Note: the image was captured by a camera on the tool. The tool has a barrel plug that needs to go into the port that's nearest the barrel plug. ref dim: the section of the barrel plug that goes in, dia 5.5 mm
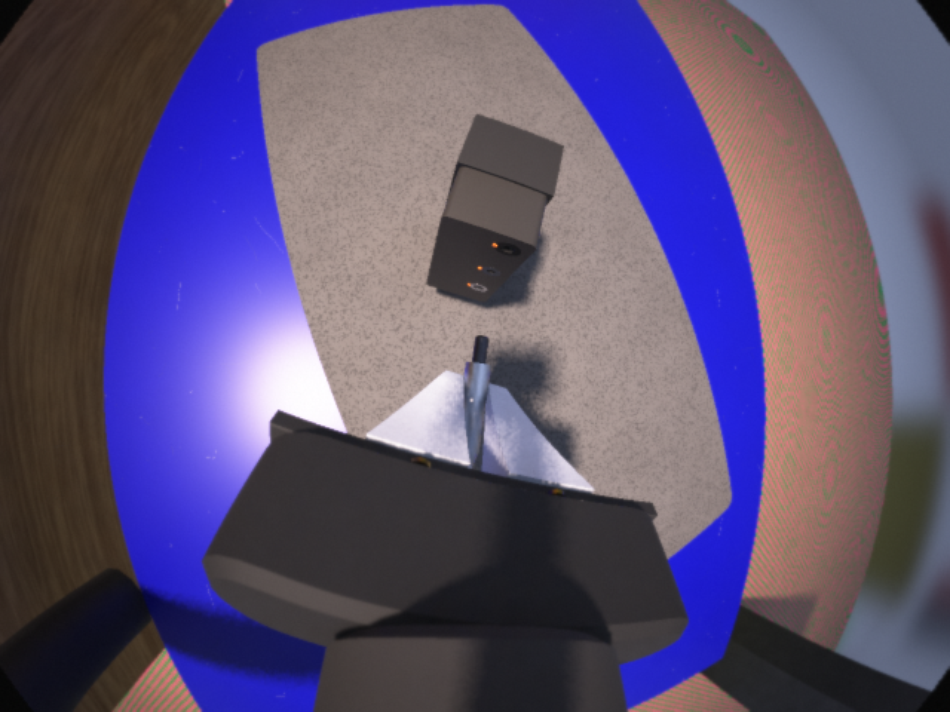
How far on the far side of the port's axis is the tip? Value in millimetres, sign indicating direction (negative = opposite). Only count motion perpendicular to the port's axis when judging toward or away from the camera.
-0.3
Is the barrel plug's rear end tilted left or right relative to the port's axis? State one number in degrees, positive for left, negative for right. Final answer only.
-7
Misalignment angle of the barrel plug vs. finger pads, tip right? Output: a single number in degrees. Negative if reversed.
-8
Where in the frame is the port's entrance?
(507, 249)
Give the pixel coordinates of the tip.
(482, 336)
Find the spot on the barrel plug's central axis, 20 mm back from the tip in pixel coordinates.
(475, 387)
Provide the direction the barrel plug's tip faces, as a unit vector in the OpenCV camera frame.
[0.14, -0.98, 0.12]
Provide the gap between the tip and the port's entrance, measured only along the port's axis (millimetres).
38.9
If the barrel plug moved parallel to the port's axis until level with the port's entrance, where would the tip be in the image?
(505, 248)
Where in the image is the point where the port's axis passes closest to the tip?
(484, 337)
